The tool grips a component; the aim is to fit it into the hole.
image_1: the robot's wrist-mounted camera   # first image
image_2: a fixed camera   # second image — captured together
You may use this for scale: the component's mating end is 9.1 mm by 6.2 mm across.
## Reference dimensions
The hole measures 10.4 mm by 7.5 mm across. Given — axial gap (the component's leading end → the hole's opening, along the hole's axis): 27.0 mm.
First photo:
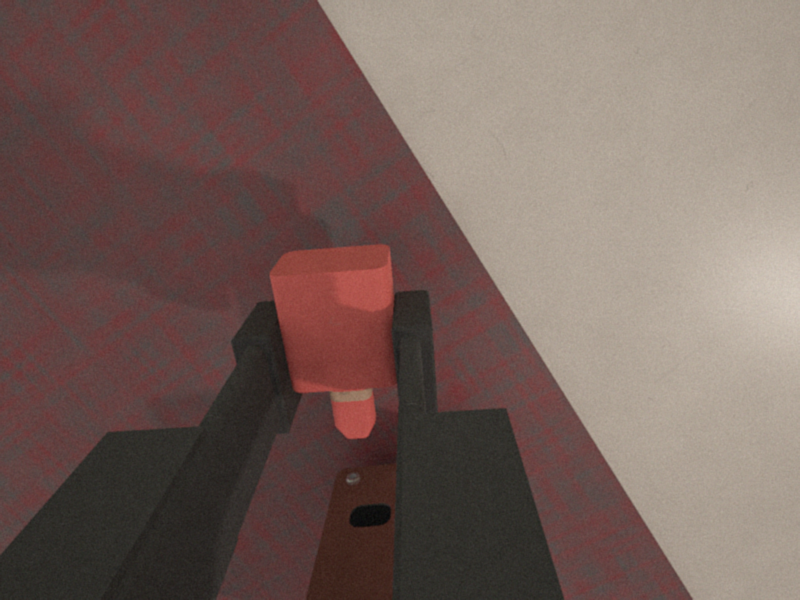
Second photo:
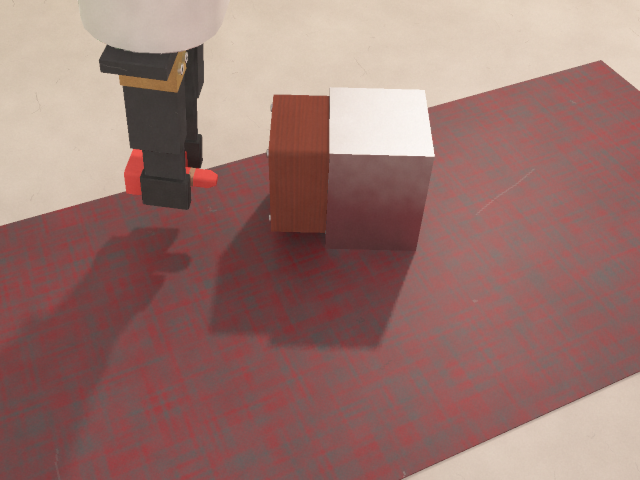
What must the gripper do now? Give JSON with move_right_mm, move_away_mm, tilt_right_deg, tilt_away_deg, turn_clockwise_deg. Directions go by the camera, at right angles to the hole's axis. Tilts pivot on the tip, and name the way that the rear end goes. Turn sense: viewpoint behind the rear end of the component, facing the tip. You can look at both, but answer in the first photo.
{"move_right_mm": -1.0, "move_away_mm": 4.0, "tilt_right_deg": -3, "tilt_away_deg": 5, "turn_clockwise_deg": 1}
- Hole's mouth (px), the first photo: [370, 515]
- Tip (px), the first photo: [357, 433]
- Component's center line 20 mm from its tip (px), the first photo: [346, 358]
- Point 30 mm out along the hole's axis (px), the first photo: [349, 413]
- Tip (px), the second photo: [216, 180]
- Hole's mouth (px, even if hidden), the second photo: [271, 189]
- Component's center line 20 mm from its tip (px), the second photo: [176, 174]
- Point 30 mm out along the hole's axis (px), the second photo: [211, 188]
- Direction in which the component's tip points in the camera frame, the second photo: [0.99, 0.13, 0.03]
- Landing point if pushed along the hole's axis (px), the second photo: [271, 181]
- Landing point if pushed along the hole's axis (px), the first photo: [376, 525]
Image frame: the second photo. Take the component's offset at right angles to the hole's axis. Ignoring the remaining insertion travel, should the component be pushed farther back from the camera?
Yes.
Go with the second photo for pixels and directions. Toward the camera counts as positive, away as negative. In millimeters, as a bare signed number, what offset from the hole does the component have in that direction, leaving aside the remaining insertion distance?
1.2
